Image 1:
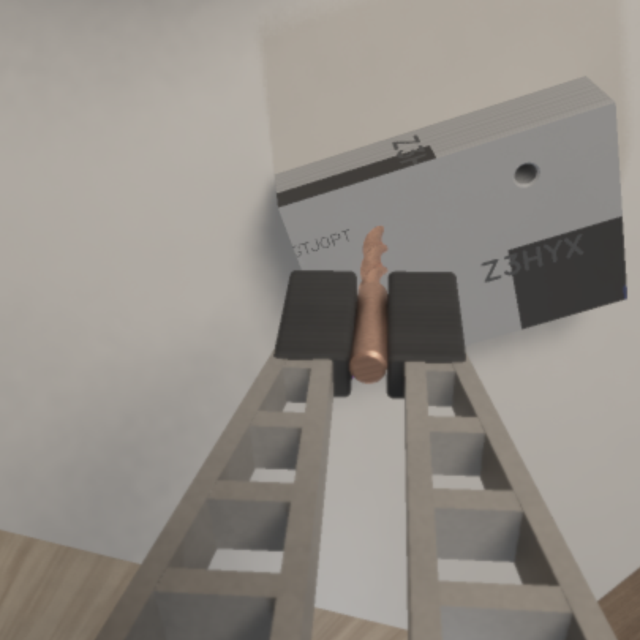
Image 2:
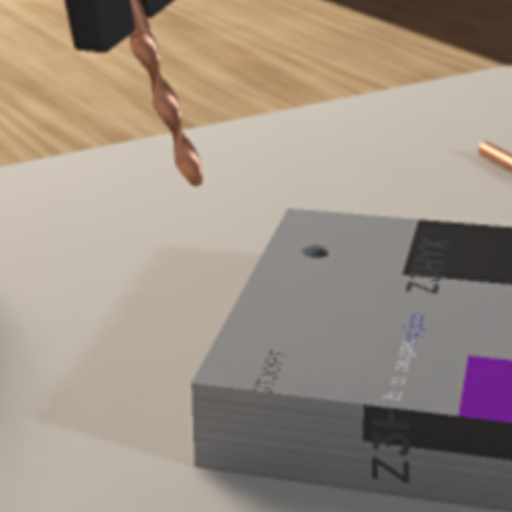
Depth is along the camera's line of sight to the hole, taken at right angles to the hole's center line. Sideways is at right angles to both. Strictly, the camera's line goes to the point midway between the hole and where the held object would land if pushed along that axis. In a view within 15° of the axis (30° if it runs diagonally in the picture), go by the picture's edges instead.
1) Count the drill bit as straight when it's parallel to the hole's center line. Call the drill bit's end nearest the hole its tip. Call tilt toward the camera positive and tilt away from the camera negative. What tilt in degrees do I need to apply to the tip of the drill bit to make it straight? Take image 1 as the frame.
+17°
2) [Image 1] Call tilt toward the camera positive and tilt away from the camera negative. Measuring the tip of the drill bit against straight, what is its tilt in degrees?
-17°
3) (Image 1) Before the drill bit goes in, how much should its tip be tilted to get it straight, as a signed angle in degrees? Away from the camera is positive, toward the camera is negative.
-17°
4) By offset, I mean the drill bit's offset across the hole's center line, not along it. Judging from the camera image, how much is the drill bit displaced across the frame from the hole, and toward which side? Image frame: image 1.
33.2 mm toward the left
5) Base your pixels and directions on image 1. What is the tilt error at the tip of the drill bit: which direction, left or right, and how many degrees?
Right, 2°
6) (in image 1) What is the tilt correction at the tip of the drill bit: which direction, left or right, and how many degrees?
Left, 2°
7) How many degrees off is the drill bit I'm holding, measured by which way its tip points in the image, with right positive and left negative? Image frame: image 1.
2°
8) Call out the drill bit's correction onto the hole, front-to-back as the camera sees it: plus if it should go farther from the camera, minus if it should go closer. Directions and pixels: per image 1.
+23.0 mm
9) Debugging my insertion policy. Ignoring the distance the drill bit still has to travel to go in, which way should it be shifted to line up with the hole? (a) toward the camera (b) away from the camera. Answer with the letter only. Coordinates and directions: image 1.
b
